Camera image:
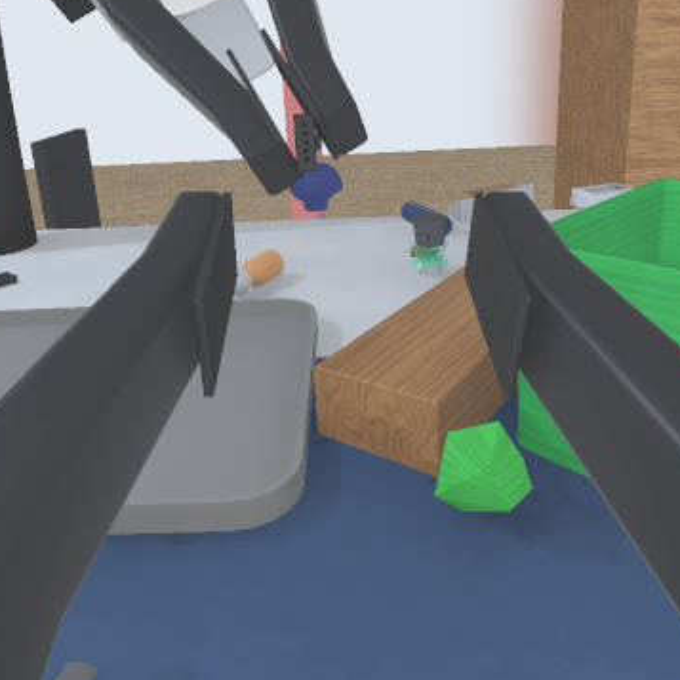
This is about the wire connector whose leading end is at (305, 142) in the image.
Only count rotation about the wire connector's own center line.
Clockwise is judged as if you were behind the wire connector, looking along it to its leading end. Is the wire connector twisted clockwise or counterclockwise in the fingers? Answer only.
counterclockwise
